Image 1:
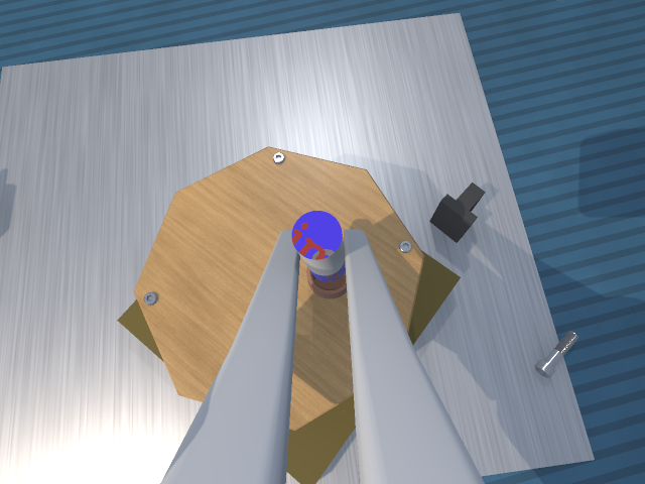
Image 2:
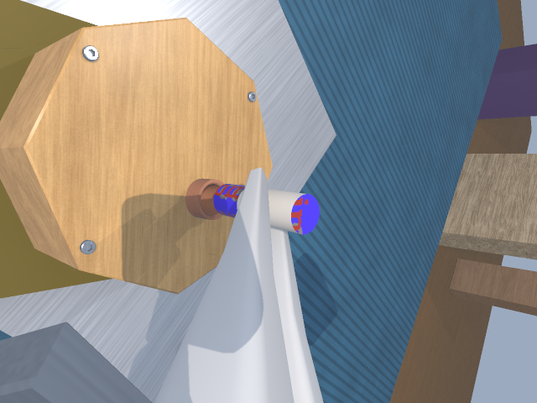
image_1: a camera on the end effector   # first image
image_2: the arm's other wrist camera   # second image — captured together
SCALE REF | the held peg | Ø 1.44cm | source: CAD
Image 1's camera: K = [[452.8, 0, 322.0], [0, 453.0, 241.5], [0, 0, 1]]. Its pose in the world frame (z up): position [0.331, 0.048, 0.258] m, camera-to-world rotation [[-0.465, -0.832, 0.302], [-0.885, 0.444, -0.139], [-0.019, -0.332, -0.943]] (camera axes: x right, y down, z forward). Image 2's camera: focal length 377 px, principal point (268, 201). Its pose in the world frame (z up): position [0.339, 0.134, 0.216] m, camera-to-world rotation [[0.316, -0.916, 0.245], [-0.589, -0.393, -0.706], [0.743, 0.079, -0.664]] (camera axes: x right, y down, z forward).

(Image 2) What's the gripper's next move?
Swing the held peg's back end 2° up in the image and 7° farther from the camera, pivoting on its leading end. Move the held peg 1 mm down in the image. Then push it straight in.
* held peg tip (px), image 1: (328, 263)
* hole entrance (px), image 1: (329, 271)
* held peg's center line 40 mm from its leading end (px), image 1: (319, 241)
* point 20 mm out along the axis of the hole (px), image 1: (329, 256)
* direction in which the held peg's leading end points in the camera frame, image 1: [0.08, 0.21, 0.97]
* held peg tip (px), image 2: (227, 199)
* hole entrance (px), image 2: (214, 199)
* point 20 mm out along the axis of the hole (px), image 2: (244, 203)
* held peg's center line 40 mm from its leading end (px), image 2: (287, 211)
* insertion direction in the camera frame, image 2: [-0.74, -0.08, 0.66]
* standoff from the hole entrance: 9 mm
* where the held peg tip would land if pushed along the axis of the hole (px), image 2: (214, 198)
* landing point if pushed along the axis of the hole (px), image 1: (328, 270)
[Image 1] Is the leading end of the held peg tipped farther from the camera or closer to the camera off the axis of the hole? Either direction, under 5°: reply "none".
farther
